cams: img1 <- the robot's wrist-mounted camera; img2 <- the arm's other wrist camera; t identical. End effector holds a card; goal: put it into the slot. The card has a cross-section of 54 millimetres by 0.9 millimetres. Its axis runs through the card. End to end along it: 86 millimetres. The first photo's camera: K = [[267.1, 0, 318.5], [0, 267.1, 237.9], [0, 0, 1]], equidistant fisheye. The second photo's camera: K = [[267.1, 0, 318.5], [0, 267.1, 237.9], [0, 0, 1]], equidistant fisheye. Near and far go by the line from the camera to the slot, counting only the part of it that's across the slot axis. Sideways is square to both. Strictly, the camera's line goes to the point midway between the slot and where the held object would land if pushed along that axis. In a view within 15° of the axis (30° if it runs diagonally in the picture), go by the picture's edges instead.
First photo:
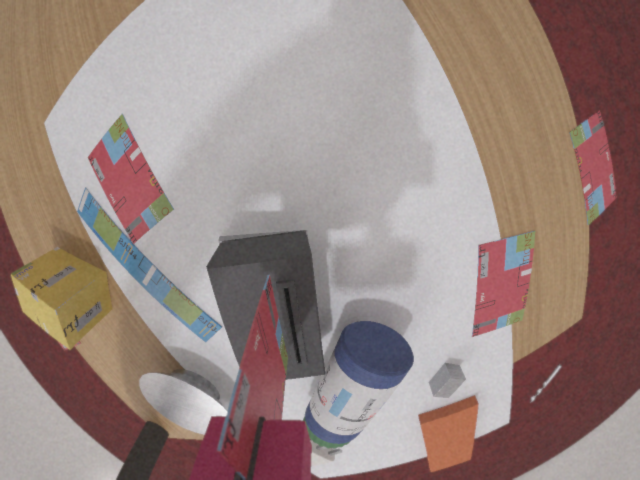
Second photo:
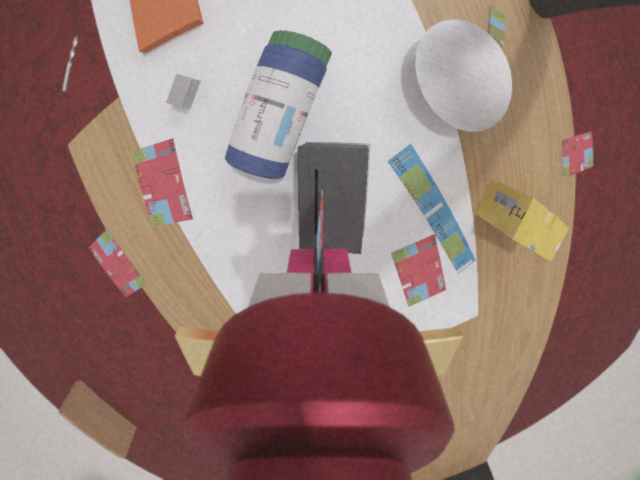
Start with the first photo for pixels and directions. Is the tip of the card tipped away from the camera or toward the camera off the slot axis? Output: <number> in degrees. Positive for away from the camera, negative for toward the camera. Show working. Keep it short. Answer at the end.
Tip at [278, 320]
50 mm back along its center line: [265, 398]
If it were straight, that would be at [280, 398]
The difference has a component of 1.0 px away from the camera
At about 1.55 px/mm, that's 1.0 / 1.55 = 0.6 mm
Its rear end leans asin(0.6 / 50) = 1° that way, so its tip points toward the camera
Answer: -1
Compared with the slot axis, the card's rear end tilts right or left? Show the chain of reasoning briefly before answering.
Tip at [278, 320]
50 mm back along its center line: [265, 398]
If it were straight, that would be at [280, 398]
The difference has a component of 14.6 px left
At about 2.7 px/mm, that's 14.6 / 2.7 = 5.4 mm
Its rear end leans asin(5.4 / 50) = 6° that way, so its tip points right
Answer: left
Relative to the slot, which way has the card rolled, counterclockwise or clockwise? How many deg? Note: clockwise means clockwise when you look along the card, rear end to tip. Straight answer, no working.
counterclockwise, 1°
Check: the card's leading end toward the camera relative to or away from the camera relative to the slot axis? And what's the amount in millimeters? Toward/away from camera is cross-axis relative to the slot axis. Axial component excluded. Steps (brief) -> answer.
The first photo: tip at [278, 320], slot at [293, 330]
The second photo: tip at [322, 222], slot at [315, 203]
Let g be the gap along the axis, d the offset away from the first photo's camera, and s the offset to the right in the first photo
s ≈ -7.7 mm
In the first photo it looks -5.6 mm out along the axis: 0.63 g + 0.78 d + 0.03 s = -5.6
In the second photo it looks 11.1 mm out along the axis: 0.33 g - 0.89 d + 0.3 s = 11.1
Solving: g = 6.9 mm, d = -12.5 mm
Answer: toward, 12.5 mm
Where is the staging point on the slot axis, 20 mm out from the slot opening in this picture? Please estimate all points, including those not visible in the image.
[295, 354]
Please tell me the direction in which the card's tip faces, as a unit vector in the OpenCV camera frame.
[-0.02, -0.34, 0.94]
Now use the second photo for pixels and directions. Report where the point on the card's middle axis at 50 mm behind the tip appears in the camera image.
[320, 252]
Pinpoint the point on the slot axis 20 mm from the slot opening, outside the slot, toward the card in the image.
[311, 211]
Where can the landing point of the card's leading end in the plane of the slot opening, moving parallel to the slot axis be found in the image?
[323, 219]
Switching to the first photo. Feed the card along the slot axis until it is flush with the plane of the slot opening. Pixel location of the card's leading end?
[278, 312]
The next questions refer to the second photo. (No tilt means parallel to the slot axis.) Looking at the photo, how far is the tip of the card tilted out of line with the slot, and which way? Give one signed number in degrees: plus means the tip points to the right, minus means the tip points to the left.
-6°
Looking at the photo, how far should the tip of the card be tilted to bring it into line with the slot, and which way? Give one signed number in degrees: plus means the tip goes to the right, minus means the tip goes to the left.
6°
